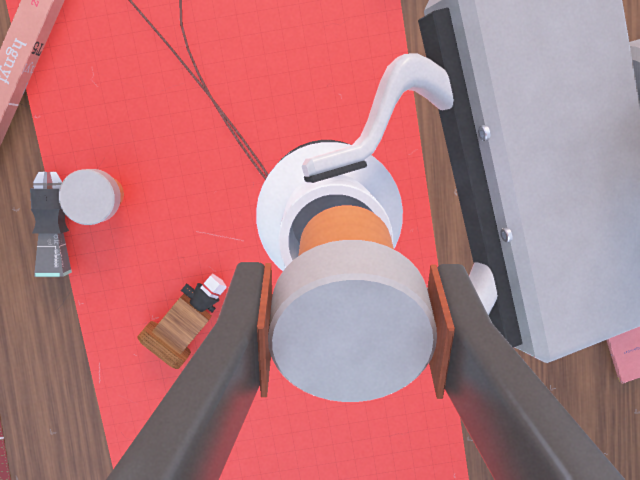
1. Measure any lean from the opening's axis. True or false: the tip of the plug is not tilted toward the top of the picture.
False
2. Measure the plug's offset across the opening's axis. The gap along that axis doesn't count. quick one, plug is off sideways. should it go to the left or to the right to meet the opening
to the left
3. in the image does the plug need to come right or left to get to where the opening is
left
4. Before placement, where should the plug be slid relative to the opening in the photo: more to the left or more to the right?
It should be slid more to the left.
